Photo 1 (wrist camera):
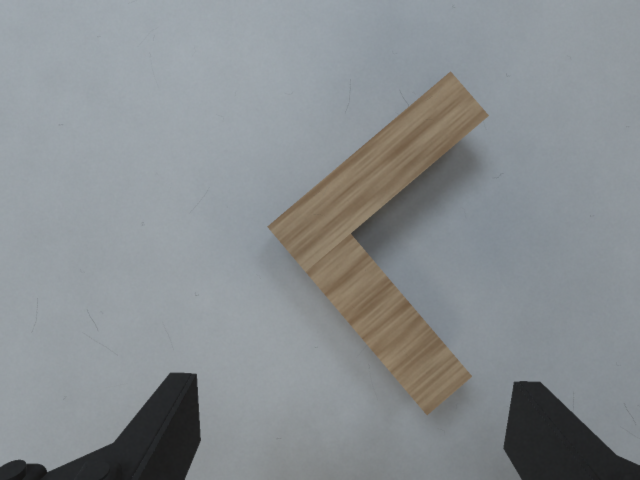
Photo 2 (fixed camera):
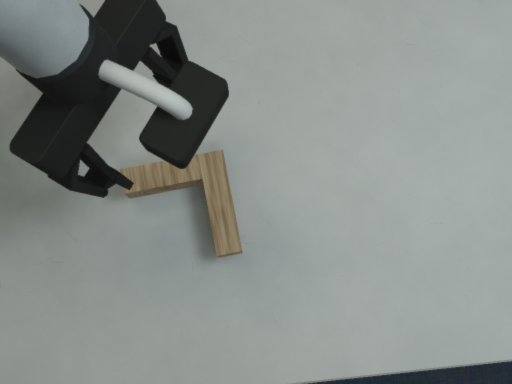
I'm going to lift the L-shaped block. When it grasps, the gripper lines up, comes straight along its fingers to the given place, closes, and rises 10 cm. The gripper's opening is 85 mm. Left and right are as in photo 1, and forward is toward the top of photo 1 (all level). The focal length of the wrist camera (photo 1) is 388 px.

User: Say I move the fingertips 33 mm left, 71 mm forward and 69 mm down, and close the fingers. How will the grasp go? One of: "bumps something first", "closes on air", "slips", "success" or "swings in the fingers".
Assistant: bumps something first

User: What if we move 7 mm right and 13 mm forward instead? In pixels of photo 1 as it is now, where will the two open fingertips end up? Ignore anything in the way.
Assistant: [226, 360] and [534, 368]
